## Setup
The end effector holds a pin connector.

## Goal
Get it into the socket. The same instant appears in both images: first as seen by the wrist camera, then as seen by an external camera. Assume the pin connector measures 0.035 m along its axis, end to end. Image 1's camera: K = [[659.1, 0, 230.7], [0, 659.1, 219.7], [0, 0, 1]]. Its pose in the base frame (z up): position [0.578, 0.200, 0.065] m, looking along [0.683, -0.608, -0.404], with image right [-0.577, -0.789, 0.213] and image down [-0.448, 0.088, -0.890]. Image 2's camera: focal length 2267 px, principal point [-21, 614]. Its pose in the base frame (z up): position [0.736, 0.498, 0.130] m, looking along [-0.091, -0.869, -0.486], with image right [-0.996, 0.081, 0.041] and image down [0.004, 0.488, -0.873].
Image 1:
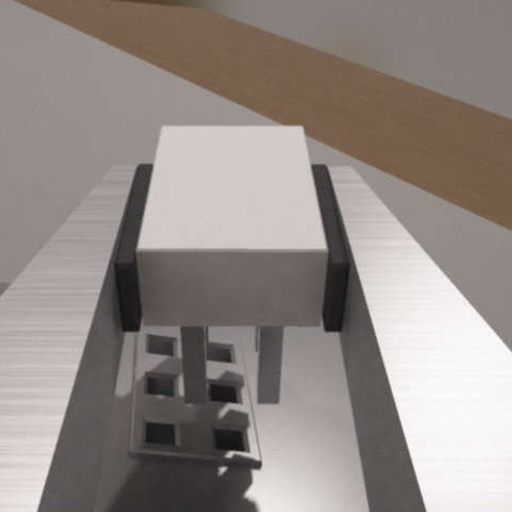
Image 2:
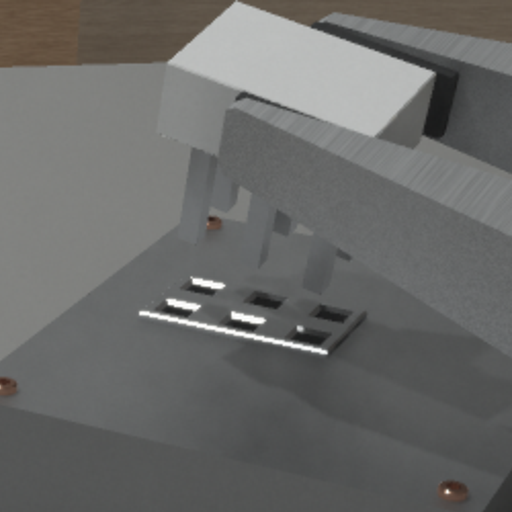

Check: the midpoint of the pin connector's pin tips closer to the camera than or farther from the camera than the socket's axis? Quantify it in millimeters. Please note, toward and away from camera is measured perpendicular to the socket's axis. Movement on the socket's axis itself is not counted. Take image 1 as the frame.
farther, 1 mm
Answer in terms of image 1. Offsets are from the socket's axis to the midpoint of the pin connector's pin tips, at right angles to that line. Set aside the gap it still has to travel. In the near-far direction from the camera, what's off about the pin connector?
It's too far from the camera.
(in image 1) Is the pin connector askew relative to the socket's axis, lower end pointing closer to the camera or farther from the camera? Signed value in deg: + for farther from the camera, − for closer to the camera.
11
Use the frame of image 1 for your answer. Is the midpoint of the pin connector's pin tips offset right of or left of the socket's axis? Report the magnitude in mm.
right, 5 mm
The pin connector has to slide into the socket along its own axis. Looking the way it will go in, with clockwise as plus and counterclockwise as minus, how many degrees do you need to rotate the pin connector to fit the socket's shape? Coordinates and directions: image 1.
-4°
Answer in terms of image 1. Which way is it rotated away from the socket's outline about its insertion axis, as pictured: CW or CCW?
CW
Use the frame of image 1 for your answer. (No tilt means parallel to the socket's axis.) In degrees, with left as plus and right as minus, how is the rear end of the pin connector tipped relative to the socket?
+11°
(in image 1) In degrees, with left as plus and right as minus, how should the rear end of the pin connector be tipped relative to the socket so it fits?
-11°
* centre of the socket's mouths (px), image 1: [193, 387]
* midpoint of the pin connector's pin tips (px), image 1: [232, 344]
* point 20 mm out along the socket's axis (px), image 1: [215, 297]
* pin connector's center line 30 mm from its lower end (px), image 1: [232, 206]
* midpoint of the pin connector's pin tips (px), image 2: [268, 244]
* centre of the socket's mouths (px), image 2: [253, 310]
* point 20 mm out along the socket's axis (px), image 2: [265, 200]
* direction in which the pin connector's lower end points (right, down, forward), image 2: [-0.07, 0.71, 0.70]
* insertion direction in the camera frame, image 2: [-0.04, 0.87, 0.49]
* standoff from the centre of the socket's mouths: 10 mm
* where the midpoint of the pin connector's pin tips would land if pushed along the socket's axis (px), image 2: [262, 301]
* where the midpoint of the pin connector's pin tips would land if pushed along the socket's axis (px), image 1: [220, 389]
